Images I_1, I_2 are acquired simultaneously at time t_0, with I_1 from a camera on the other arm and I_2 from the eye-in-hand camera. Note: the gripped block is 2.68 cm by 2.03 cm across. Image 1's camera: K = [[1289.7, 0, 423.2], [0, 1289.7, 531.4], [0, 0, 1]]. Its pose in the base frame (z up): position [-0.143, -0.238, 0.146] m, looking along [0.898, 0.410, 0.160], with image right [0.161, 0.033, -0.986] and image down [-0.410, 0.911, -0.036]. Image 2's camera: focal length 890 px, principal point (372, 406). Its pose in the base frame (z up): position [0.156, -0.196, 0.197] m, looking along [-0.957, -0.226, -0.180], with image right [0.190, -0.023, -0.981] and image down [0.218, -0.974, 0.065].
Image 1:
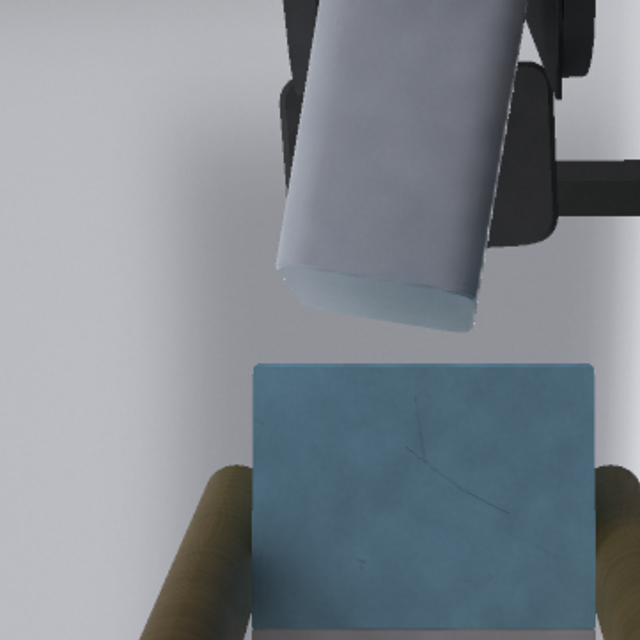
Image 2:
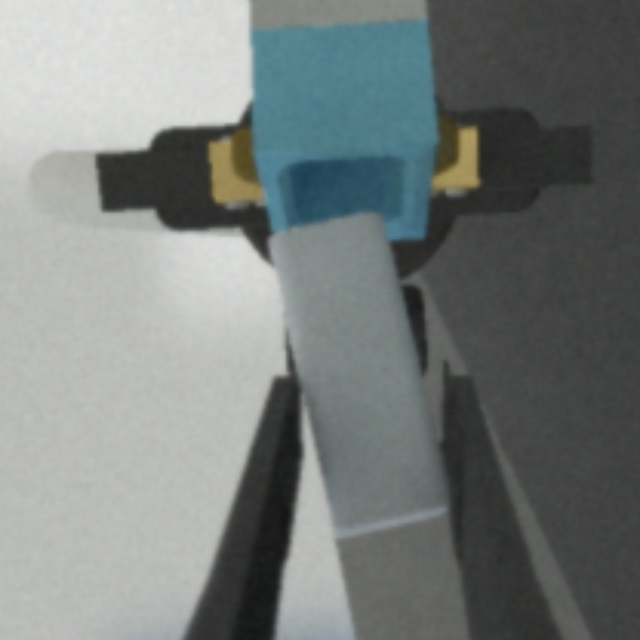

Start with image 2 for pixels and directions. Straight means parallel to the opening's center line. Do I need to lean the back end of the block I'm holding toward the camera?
Yes.
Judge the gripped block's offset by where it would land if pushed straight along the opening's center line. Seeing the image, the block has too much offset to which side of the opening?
The left
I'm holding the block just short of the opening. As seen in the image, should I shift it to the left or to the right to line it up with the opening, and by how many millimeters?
To the right, 4.6 mm
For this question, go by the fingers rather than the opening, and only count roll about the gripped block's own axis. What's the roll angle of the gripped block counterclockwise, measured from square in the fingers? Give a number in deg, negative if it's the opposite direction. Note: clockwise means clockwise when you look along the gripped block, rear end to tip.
-2
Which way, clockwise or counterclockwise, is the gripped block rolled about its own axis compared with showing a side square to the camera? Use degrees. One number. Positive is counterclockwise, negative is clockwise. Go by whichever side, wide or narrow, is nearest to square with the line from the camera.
-3
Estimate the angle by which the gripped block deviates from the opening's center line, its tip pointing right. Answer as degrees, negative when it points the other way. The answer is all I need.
-10
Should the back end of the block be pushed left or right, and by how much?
Left, 10°
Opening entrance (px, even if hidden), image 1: (423, 394)
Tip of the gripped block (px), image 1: (380, 302)
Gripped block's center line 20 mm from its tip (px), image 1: (411, 118)
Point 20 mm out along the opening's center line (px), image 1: (423, 208)
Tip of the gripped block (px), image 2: (327, 249)
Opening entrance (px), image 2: (349, 201)
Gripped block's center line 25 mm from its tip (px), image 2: (357, 378)
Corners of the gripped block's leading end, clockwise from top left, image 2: (266, 233), (383, 208), (378, 262), (278, 284)
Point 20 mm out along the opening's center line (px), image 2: (355, 300)
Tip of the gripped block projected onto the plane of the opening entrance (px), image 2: (324, 198)
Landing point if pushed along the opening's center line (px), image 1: (380, 397)
